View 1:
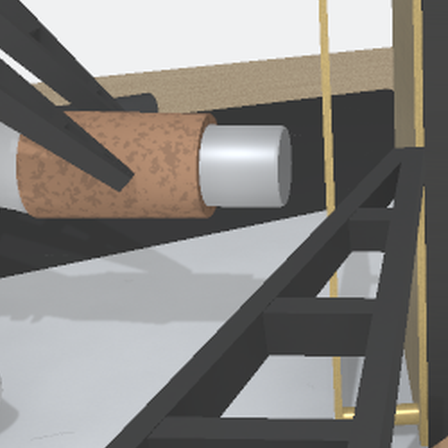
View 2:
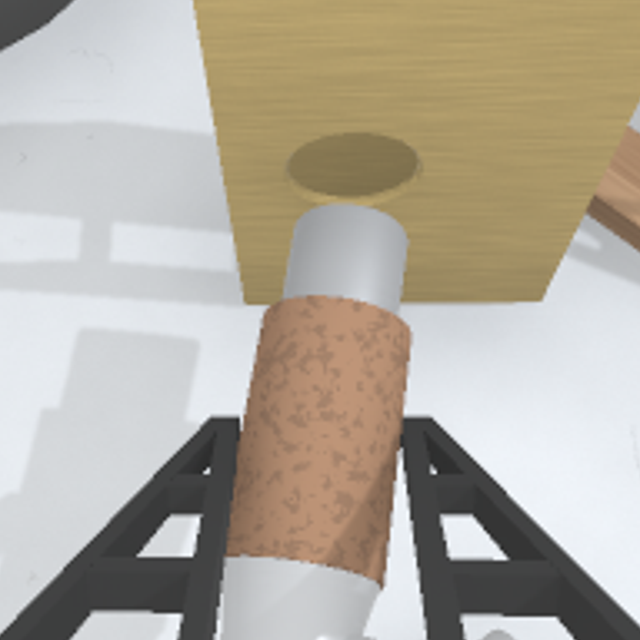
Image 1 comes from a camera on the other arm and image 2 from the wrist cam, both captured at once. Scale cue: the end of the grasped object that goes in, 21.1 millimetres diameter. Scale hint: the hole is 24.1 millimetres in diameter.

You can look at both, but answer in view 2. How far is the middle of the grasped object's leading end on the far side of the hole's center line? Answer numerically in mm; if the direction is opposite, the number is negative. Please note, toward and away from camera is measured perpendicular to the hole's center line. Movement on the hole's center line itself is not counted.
3.7
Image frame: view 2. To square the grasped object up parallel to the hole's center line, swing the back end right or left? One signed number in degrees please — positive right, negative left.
8
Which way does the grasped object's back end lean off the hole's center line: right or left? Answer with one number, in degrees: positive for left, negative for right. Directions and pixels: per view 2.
8
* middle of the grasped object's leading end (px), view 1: (284, 166)
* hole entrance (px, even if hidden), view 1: (325, 151)
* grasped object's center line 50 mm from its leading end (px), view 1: (94, 164)
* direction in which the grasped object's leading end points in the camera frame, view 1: [1.00, 0.01, -0.05]
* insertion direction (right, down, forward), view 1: [0.99, -0.04, 0.09]
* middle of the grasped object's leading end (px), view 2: (351, 232)
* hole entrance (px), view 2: (352, 172)
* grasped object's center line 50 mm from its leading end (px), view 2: (312, 490)
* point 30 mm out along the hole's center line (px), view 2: (354, 321)
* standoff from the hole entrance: 10.5 mm
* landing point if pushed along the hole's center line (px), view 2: (350, 182)
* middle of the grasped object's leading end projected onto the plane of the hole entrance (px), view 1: (325, 164)
